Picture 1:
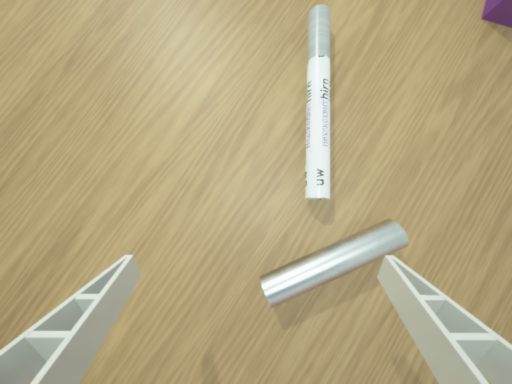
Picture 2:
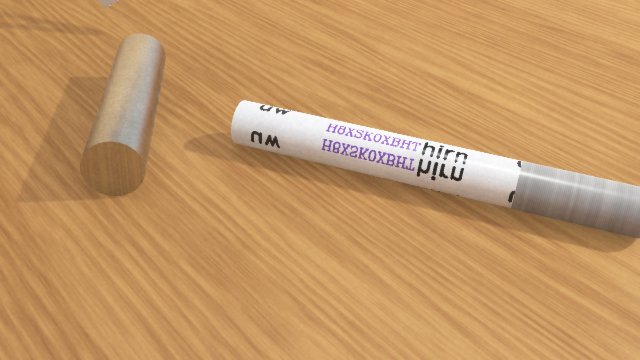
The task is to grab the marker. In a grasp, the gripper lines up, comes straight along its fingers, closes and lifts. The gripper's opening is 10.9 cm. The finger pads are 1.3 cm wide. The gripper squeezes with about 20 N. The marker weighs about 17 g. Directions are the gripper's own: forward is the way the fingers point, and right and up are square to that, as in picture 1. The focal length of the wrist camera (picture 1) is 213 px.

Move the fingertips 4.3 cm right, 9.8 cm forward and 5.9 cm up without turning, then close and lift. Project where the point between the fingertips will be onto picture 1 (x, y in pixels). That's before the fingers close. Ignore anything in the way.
[317, 101]

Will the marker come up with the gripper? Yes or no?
Yes

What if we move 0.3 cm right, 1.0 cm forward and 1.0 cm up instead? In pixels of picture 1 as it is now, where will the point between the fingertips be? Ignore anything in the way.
[263, 233]

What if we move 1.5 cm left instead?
[224, 266]

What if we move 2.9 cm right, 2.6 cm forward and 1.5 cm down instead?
[307, 251]

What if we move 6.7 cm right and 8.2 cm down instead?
[365, 361]
